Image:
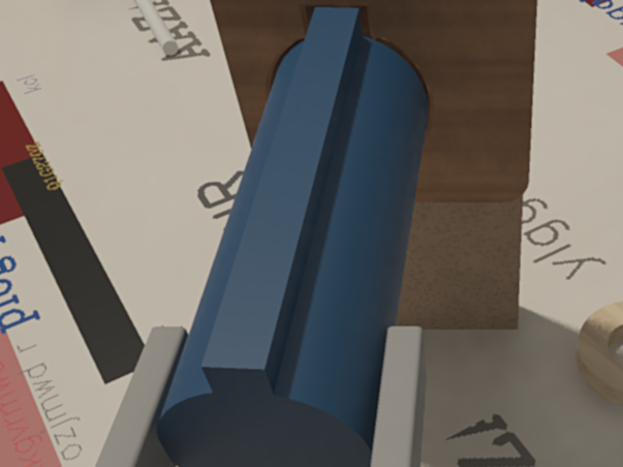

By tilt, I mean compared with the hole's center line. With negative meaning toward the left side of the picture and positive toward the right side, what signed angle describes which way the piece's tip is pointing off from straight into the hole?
+3°
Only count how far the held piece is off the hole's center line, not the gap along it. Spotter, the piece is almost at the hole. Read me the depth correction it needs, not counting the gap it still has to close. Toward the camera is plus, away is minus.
-8.5 mm
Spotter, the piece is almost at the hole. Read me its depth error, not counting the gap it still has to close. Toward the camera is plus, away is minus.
+8.5 mm
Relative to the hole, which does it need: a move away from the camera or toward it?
away
